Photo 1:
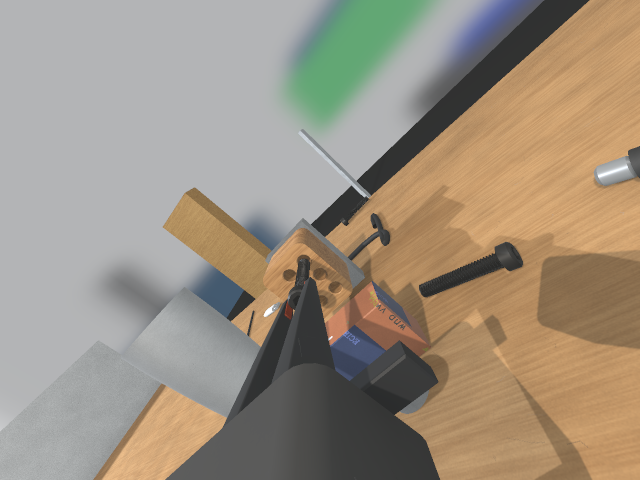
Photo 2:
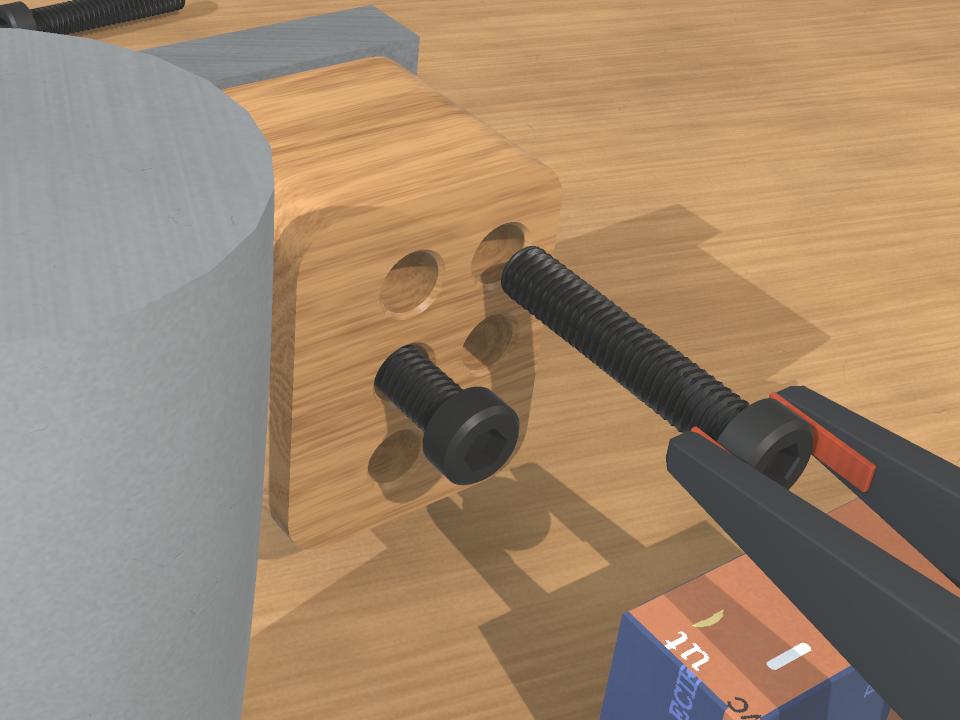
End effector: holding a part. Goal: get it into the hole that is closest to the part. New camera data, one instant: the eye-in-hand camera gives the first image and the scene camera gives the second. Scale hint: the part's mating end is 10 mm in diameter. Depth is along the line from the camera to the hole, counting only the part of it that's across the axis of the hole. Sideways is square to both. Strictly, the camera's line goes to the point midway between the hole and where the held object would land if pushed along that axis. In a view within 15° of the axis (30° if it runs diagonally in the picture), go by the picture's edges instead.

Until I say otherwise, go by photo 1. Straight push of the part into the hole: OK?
Yes. It's lined up and straight, so slide it straight in.
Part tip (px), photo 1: (304, 263)
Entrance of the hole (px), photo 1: (304, 261)
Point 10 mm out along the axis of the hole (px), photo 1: (303, 266)
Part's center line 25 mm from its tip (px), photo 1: (302, 276)
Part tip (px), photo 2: (522, 270)
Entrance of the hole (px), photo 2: (501, 256)
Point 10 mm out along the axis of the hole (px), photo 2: (538, 284)
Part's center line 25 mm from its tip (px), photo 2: (619, 345)
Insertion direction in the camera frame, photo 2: [-0.60, -0.51, 0.61]
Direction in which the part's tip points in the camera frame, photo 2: [-0.60, -0.51, 0.61]
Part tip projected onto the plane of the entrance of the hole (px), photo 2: (503, 255)
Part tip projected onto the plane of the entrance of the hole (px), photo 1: (304, 261)

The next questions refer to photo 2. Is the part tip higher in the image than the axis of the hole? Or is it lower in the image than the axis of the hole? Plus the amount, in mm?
0.3 mm higher
